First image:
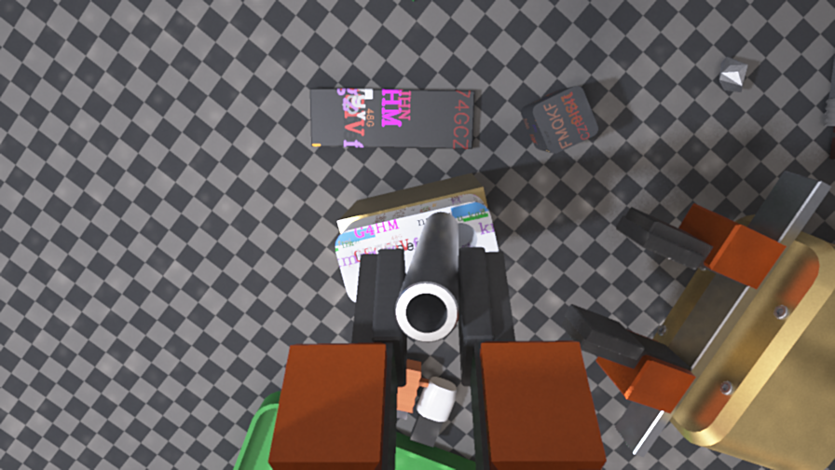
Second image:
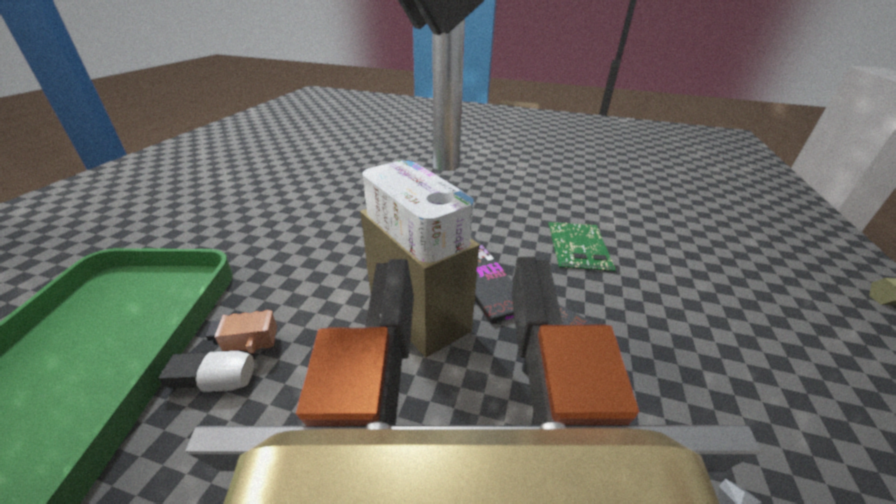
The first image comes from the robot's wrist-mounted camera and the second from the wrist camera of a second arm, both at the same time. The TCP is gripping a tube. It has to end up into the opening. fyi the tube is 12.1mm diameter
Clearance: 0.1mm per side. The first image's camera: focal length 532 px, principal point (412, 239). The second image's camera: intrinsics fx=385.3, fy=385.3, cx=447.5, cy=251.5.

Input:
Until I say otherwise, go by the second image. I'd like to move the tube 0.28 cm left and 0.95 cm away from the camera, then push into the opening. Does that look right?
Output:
Not yet. That move goes the wrong way. Swing the tube's rear end 3.1 deg toward the camera, pivoting on its leading end. Shift the tube 0.28 cm left and 0.95 cm toward the camera. Then guide it straight in.
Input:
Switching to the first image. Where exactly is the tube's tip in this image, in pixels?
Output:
(441, 228)
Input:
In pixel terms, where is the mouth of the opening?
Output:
(460, 239)
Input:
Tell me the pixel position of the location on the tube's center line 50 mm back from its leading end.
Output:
(435, 264)
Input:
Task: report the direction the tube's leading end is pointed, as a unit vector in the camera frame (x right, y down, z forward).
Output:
[0.08, -0.20, 0.98]
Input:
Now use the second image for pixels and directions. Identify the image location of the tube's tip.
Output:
(446, 166)
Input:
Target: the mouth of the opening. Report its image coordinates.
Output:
(439, 198)
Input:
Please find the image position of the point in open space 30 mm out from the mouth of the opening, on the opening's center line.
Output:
(440, 132)
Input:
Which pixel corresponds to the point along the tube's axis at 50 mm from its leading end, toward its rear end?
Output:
(448, 40)
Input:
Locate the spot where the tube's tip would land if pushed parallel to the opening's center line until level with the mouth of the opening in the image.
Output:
(446, 189)
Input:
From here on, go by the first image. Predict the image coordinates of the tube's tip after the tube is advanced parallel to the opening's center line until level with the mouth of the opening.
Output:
(440, 222)
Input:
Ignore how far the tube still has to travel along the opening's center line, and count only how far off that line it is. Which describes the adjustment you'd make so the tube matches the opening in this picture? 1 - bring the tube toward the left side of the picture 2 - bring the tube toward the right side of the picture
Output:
2
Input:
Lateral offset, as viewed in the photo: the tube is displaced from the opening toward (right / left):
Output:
Left
